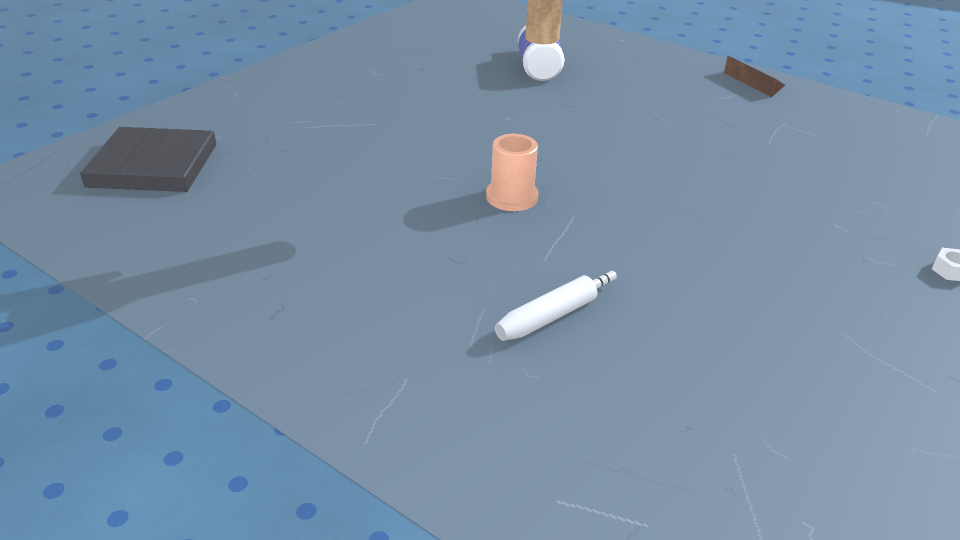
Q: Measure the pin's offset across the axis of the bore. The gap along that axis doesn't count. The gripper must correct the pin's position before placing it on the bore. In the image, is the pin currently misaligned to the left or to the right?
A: To the right

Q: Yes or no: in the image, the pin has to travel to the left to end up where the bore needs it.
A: Yes

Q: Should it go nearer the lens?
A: Yes

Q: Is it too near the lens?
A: No

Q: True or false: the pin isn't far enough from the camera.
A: False
